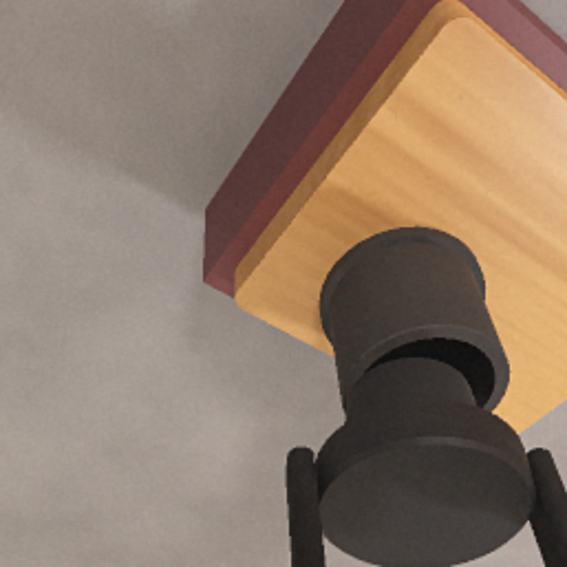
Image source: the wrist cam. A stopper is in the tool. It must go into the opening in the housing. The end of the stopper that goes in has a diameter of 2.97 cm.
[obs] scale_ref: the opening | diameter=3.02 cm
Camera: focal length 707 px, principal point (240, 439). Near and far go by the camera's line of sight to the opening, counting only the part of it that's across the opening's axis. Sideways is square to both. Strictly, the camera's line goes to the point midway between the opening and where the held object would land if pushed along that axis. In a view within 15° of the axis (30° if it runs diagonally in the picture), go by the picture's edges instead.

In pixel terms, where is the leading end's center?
(407, 404)
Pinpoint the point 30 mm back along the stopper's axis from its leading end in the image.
(422, 513)
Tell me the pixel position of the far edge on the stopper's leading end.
(418, 443)
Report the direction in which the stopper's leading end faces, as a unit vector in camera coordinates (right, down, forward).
[0.07, -0.73, 0.68]
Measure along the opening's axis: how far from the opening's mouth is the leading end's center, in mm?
1.2 mm
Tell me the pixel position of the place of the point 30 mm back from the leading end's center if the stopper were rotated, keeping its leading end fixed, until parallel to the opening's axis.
(434, 514)
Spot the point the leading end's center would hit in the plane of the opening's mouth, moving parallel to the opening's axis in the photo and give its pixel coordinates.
(406, 400)
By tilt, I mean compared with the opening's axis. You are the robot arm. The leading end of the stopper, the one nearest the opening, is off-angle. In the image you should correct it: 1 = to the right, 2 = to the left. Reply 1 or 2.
2
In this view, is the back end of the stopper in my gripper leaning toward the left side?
Yes
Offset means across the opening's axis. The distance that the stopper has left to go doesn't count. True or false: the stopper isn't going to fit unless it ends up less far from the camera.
True
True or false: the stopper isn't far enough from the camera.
False
